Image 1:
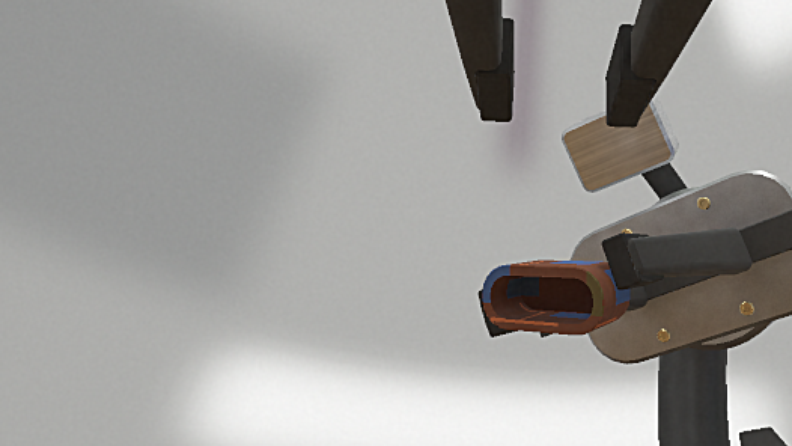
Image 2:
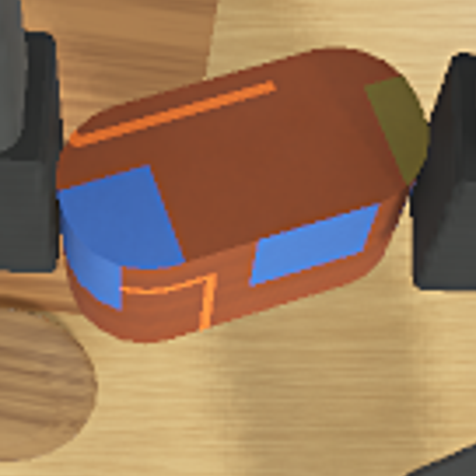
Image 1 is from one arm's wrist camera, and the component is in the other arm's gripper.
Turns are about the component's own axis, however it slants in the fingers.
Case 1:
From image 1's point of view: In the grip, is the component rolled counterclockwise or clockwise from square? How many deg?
Clockwise, 21 degrees

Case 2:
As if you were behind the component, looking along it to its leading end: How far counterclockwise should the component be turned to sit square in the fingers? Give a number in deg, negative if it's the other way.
-21

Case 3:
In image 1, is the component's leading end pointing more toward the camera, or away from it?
Toward

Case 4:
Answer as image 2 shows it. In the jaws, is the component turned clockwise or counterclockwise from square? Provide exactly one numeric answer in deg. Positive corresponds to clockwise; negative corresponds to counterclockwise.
-21

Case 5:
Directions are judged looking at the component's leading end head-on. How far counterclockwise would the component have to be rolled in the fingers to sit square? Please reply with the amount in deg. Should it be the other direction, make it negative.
21
